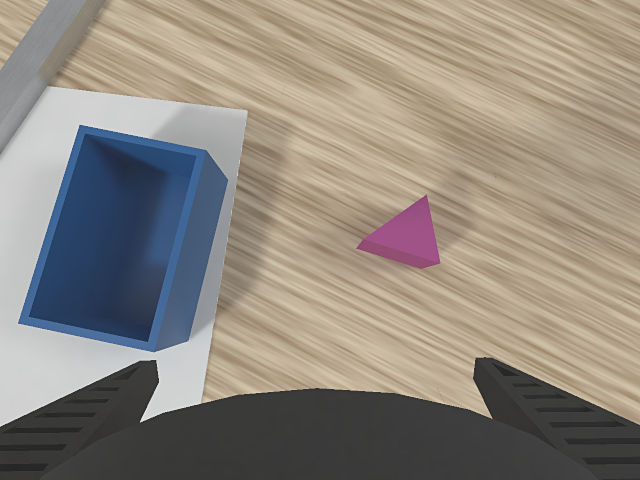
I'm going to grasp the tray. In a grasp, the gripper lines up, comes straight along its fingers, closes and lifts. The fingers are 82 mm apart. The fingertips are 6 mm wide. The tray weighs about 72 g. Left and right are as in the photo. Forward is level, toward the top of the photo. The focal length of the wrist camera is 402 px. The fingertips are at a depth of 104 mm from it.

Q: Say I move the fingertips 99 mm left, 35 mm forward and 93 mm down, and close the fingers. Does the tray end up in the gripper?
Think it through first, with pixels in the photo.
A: Open fingertips: (33, 264) and (199, 263)
Their height above the table: 44 mm
Way in: clear.
The fingers overlap it by 9 mm from their tips.
Width at the pads: 68 mm
Once gripped, the pads press on it about 10° from head-on.
Weight: about 72 g
Center of mass: (142, 242)
The pads can hold that.
Answer: Yes.
